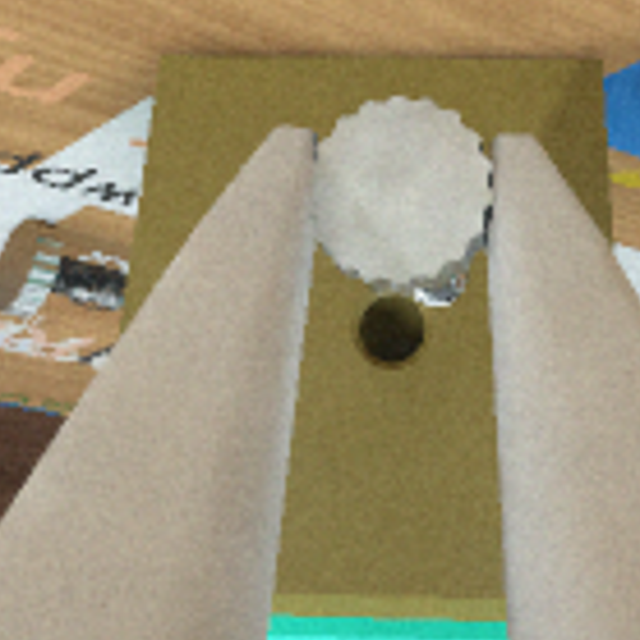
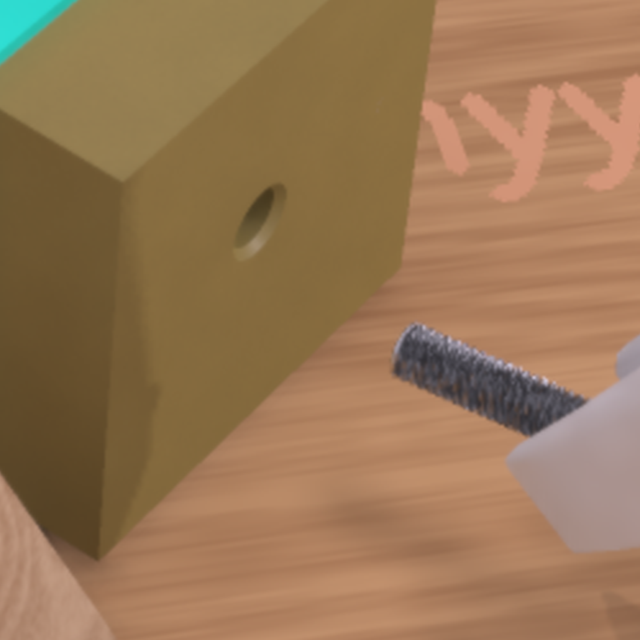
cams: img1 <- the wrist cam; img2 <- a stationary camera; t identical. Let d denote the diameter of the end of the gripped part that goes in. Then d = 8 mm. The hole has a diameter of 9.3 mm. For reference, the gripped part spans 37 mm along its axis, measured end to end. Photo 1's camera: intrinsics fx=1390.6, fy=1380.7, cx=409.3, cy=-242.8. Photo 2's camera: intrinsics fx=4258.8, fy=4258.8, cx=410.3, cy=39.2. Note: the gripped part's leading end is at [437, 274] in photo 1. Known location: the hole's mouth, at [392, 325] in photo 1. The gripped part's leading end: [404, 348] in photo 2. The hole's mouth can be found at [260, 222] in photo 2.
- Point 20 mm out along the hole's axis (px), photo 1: [384, 281]
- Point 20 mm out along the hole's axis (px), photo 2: [382, 294]
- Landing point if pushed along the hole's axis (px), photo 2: [228, 243]
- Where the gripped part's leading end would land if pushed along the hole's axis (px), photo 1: [441, 337]
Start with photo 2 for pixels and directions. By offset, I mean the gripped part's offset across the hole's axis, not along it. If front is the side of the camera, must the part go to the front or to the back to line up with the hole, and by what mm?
To the back, 5.5 mm.
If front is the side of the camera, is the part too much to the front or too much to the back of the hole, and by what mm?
Too much to the front, 5.5 mm.
